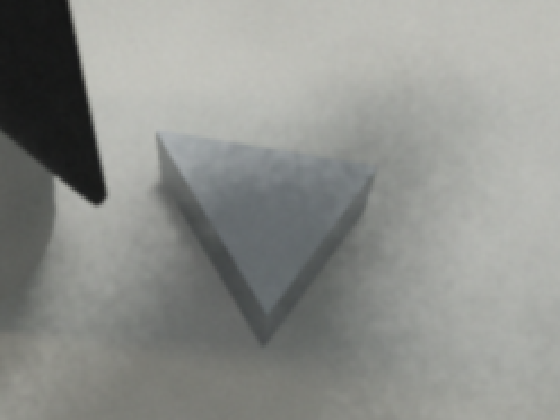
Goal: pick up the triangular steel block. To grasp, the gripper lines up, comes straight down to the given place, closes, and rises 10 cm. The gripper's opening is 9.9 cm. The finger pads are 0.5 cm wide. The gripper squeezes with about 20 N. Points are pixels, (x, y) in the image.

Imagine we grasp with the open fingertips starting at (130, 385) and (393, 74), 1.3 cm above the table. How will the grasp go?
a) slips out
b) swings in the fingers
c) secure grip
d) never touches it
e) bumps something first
c
